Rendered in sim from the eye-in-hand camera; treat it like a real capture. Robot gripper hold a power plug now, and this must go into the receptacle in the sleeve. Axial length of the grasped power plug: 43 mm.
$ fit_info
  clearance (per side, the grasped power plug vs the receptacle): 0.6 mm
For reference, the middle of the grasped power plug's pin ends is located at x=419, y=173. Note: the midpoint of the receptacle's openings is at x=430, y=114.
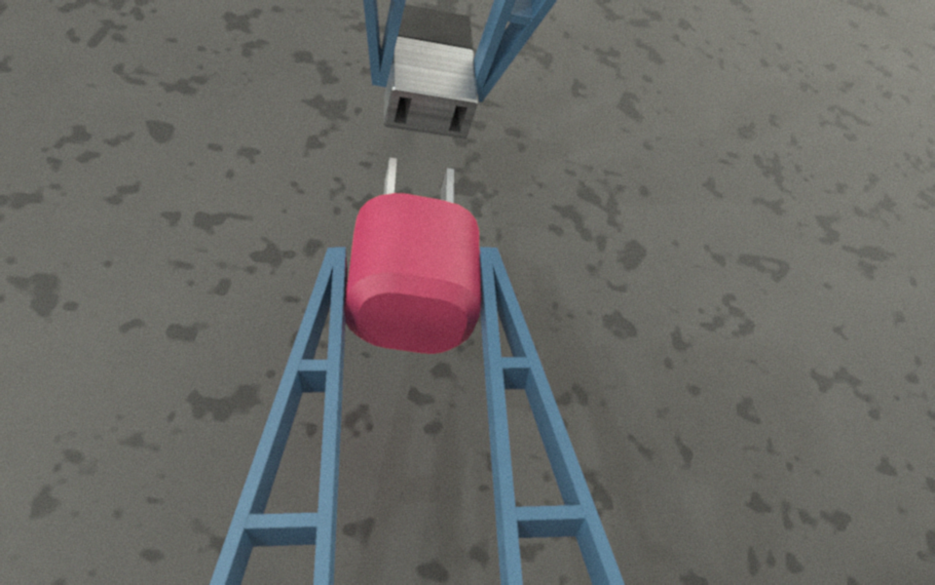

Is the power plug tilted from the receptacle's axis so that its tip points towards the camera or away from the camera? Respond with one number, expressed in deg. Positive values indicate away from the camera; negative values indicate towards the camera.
5
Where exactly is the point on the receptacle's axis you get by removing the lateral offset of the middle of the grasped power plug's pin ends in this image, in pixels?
x=432, y=152
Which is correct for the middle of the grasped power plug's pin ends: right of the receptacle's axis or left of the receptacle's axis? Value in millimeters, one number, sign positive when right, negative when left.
-3
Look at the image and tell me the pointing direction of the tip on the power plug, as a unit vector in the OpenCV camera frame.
[-0.01, -0.75, 0.66]
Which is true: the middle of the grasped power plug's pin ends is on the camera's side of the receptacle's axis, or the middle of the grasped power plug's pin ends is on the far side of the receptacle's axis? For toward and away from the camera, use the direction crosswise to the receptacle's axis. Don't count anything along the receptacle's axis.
far side
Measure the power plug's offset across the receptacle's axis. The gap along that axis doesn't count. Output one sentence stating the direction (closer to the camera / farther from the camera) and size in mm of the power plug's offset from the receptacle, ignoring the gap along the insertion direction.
The power plug is 6 mm farther from the camera.
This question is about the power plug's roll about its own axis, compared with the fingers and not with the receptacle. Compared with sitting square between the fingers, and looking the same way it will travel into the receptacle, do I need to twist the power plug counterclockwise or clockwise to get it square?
counterclockwise
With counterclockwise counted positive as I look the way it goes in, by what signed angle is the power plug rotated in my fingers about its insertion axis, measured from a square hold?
-10°
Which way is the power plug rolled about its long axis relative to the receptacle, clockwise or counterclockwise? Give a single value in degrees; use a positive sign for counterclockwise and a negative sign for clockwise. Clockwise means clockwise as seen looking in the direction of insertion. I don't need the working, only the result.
0
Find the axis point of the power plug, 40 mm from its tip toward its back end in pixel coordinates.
x=412, y=311
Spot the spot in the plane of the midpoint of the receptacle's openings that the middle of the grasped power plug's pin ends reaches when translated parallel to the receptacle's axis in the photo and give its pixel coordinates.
x=418, y=135
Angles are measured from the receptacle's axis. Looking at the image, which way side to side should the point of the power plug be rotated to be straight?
Left
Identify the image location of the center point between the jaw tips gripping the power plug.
x=413, y=259
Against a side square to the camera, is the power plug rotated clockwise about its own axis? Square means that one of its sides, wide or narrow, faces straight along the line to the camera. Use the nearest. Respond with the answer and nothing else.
yes
